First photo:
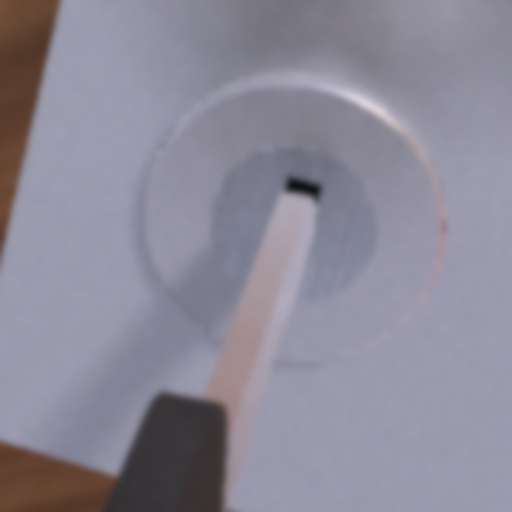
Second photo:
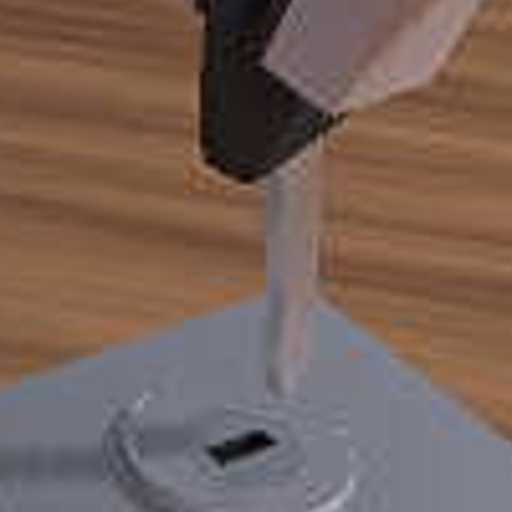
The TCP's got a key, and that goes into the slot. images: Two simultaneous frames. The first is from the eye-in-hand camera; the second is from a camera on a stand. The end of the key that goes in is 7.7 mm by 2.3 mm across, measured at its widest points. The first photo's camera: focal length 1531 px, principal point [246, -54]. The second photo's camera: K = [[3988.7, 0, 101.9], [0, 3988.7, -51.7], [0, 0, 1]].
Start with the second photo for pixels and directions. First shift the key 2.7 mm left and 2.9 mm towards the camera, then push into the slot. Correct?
No. Swing the key's rear end 9 degrees right and 6 degrees away from the camera, pivoting on its tip. Turn it 9 degrees clockwise, as seen from its rear end. Then make that move, and guide it straight in.
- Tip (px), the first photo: [300, 215]
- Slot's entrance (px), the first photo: [292, 225]
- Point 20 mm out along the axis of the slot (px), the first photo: [263, 345]
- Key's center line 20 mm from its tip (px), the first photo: [241, 385]
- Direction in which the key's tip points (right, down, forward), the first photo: [0.22, -0.39, 0.89]
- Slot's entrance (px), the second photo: [240, 447]
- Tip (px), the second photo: [282, 388]
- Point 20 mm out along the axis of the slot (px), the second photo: [278, 291]
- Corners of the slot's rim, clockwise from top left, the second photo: [202, 450], [260, 429], [278, 444], [221, 466]
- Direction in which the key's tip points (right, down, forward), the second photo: [0.00, 0.83, 0.55]
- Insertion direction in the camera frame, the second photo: [-0.18, 0.86, 0.47]
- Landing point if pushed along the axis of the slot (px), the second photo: [269, 438]
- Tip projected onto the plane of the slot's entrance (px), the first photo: [308, 182]

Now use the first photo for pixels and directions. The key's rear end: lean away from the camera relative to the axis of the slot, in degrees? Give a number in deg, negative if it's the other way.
11

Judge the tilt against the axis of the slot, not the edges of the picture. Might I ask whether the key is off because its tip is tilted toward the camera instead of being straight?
Yes
